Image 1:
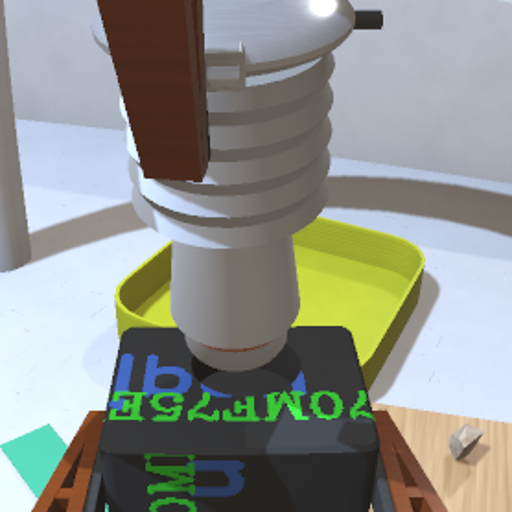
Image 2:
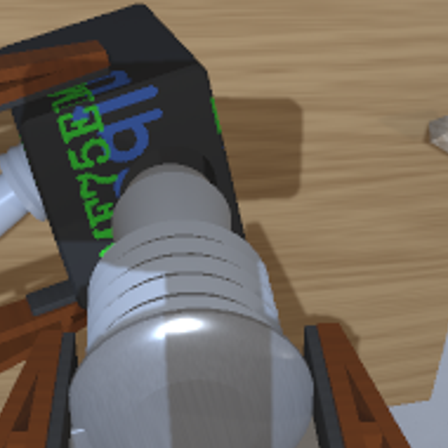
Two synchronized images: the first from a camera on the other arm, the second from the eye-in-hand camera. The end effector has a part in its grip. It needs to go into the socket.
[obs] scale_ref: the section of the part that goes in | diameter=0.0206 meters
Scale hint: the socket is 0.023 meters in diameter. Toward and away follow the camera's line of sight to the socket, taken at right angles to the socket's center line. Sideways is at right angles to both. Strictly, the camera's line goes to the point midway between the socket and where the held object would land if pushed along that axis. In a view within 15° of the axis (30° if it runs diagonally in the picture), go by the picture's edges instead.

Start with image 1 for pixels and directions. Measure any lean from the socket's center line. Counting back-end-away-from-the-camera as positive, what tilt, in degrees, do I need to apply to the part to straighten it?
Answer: 13 degrees

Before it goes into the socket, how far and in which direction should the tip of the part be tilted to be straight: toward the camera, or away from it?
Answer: 13° toward the camera

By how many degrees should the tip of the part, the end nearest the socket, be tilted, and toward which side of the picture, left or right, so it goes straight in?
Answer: 2° to the left

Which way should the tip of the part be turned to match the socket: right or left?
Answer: Left

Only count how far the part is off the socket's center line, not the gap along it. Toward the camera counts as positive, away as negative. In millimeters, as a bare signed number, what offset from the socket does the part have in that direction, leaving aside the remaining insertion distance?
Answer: 2

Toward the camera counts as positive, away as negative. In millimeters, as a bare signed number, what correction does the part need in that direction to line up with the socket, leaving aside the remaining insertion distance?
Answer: -2

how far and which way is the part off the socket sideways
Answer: 2 mm left
